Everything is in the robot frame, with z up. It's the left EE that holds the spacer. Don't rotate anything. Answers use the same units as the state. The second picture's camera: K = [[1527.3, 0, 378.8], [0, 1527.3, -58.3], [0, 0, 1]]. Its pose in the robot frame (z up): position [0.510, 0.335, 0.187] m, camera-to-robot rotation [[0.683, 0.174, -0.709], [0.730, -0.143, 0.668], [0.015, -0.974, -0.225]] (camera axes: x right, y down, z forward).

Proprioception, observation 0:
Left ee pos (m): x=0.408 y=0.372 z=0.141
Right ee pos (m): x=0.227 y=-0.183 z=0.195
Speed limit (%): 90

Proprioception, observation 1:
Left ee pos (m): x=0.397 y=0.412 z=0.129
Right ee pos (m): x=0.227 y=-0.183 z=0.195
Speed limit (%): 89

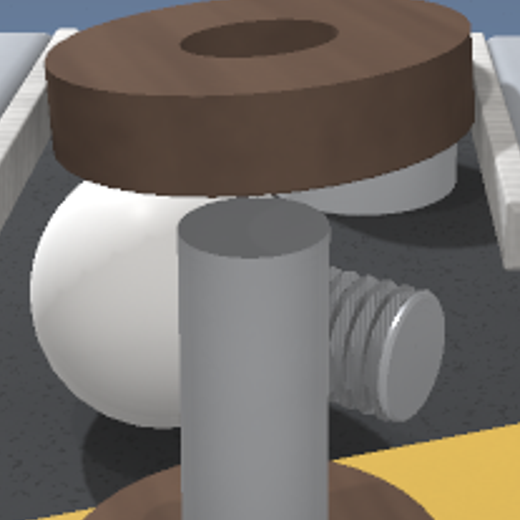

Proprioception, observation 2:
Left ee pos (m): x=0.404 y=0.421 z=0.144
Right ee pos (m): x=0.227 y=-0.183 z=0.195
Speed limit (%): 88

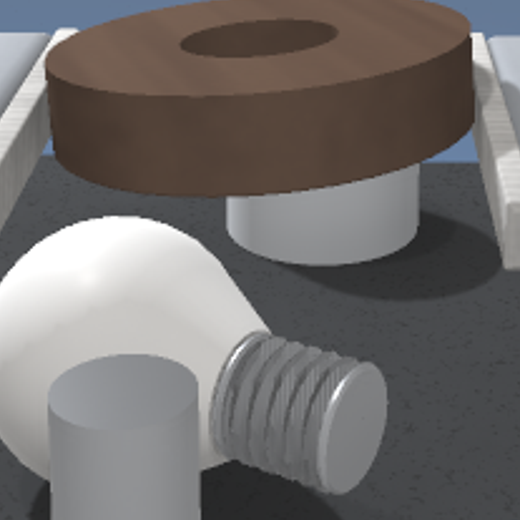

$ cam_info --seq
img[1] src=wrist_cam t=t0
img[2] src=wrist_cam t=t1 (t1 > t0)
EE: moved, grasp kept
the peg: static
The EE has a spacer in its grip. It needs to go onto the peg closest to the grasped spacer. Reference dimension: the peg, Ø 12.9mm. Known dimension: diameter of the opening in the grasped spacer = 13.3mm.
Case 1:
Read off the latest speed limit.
88%

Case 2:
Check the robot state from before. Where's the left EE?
x=0.404 y=0.421 z=0.144
